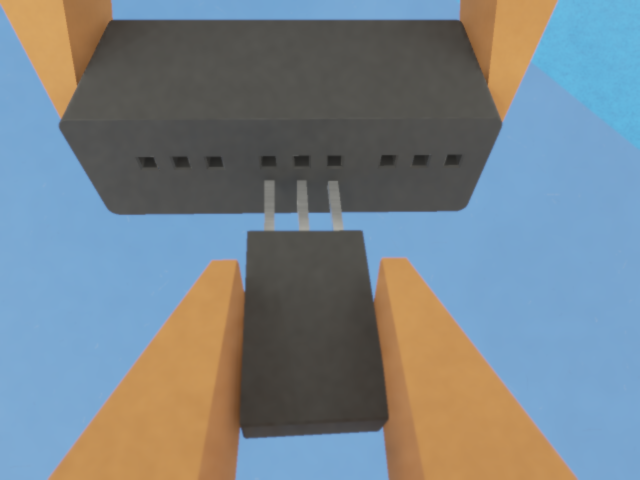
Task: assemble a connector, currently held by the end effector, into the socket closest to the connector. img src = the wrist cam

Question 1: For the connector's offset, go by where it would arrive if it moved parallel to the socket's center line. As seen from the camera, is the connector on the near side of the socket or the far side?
far

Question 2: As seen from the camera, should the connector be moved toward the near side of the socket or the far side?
near

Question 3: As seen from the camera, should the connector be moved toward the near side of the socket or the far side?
near

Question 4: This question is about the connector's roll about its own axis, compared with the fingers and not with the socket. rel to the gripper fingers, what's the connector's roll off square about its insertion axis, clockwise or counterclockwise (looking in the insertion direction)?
clockwise

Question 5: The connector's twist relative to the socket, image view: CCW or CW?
CW

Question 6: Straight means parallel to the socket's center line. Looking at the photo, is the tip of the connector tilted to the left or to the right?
To the left.

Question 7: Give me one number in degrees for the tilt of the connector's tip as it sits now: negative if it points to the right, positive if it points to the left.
+2.5°

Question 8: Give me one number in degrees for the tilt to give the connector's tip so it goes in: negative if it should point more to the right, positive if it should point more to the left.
-2.5°
